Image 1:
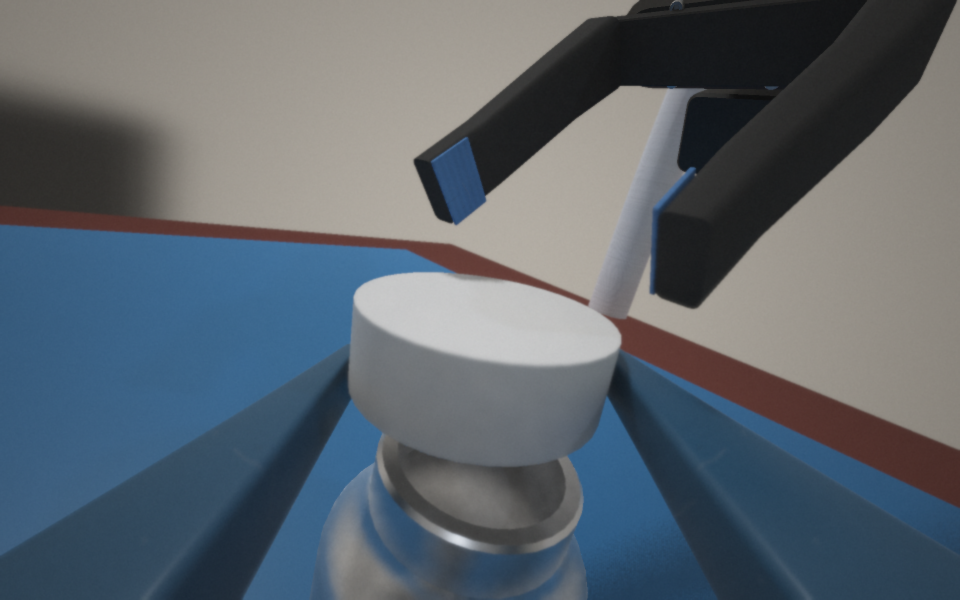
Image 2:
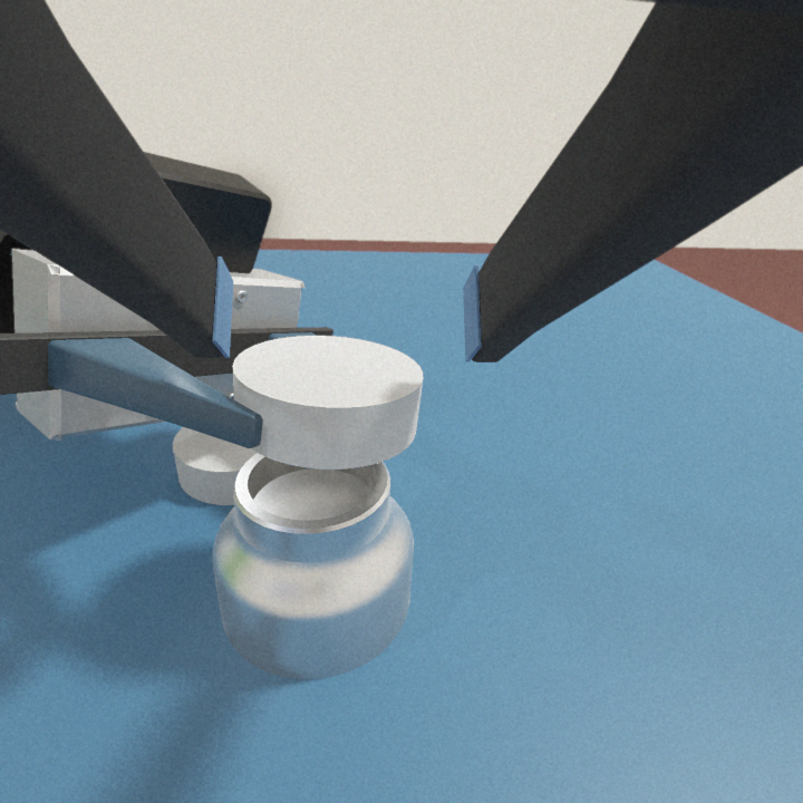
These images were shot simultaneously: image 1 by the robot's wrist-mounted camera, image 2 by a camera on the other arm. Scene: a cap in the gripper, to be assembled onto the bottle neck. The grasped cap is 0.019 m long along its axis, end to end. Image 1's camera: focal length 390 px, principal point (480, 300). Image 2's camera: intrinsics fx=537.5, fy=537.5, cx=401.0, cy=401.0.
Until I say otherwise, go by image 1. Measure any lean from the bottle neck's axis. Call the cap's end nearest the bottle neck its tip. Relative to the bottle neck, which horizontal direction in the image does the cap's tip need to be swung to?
Left

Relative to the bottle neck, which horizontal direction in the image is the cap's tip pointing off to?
Right

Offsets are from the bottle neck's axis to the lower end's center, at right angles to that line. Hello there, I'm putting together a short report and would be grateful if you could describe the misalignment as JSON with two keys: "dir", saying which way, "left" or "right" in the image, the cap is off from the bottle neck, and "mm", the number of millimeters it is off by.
{"dir": "left", "mm": 6.4}

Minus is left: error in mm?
-6.4 mm
